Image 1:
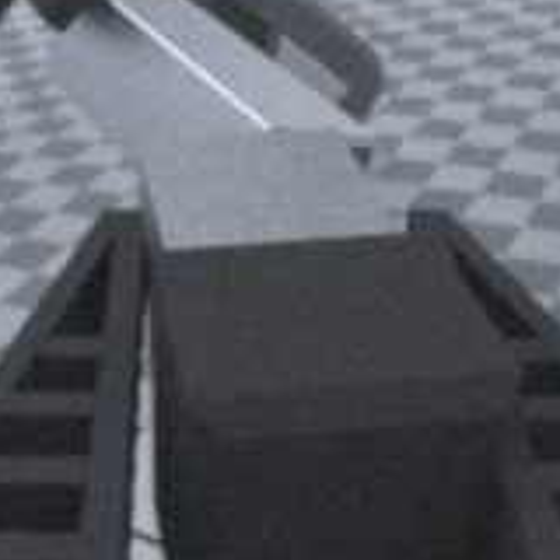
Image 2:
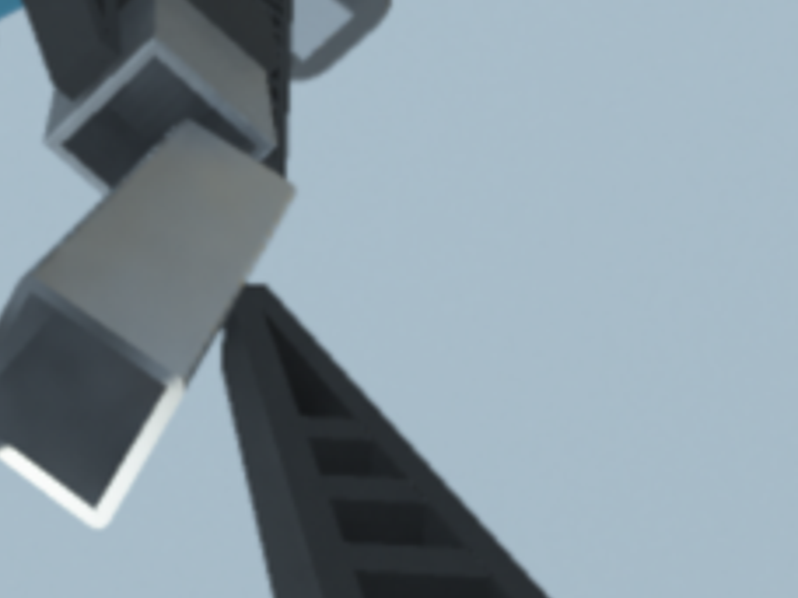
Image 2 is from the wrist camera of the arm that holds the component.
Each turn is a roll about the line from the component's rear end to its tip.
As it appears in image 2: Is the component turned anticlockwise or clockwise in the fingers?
clockwise

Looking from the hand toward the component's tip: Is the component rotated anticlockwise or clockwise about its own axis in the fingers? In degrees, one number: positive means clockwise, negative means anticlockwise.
25

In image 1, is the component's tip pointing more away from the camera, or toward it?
toward
